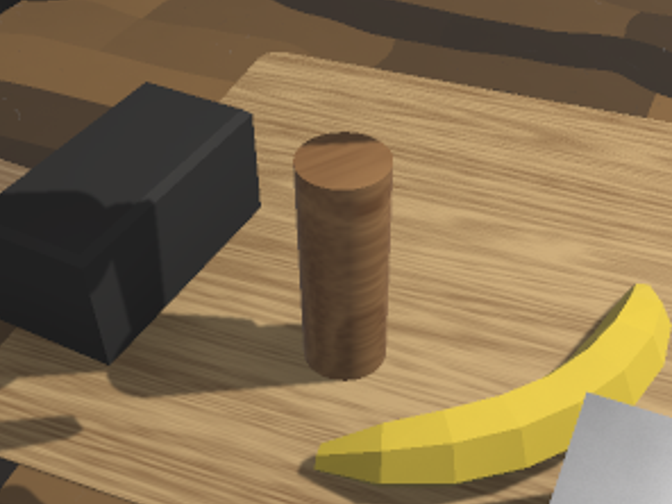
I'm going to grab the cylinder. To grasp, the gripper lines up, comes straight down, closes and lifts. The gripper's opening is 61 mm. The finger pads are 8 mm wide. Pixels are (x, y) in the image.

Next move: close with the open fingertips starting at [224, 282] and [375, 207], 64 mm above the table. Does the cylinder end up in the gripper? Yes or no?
No
